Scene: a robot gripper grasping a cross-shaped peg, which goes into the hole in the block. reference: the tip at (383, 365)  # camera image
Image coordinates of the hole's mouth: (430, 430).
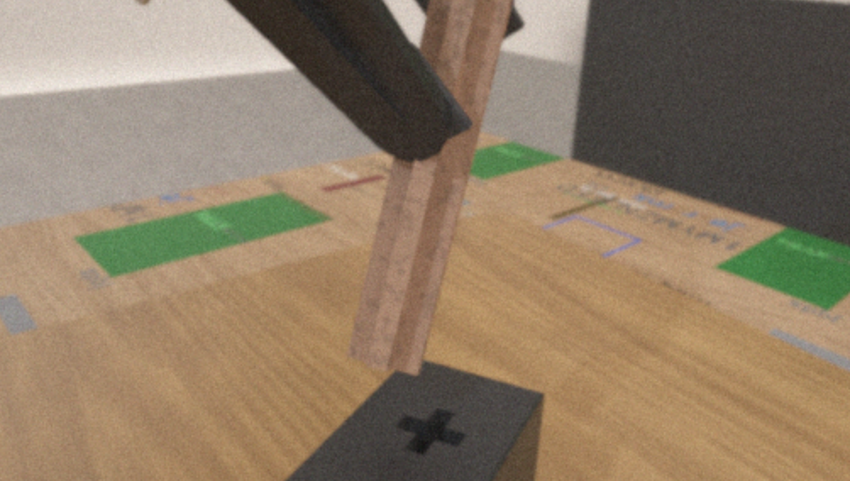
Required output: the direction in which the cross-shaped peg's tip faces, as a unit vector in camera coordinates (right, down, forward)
[-0.26, 0.96, 0.13]

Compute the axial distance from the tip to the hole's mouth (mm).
15.8 mm

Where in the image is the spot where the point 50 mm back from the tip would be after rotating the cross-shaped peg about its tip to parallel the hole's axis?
(364, 130)

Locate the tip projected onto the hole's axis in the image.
(429, 376)

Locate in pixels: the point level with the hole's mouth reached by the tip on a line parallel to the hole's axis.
(388, 419)

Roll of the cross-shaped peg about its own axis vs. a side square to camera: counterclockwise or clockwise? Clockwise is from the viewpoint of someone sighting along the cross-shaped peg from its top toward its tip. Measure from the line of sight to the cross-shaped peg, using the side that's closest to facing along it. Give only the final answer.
clockwise

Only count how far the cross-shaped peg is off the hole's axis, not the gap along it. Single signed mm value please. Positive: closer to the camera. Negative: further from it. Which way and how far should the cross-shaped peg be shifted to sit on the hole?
5.1

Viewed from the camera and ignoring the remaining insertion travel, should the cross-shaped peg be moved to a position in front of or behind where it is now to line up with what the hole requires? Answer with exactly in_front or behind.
in_front

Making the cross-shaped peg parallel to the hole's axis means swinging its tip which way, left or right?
right

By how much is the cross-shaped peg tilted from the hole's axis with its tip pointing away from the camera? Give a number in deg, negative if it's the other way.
-27

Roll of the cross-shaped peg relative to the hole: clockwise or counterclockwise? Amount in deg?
counterclockwise, 17°

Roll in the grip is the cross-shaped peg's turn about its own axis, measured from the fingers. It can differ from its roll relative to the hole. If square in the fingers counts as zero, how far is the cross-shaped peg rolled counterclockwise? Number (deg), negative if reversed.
9
